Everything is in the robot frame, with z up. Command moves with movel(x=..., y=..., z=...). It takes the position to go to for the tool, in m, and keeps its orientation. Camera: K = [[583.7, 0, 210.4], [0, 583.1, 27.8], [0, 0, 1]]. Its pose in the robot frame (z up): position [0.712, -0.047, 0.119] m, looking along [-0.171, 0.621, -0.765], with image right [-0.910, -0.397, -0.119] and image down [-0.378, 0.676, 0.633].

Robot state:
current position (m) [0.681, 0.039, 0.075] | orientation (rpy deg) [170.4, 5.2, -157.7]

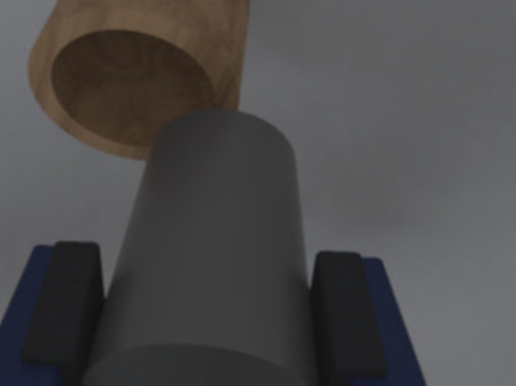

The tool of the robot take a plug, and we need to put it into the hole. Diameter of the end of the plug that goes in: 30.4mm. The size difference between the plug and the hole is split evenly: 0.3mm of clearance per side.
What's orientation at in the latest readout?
[170.4, 5.2, -157.7]
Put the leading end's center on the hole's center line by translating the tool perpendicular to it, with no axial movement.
movel(x=0.702, y=0.033, z=0.075)
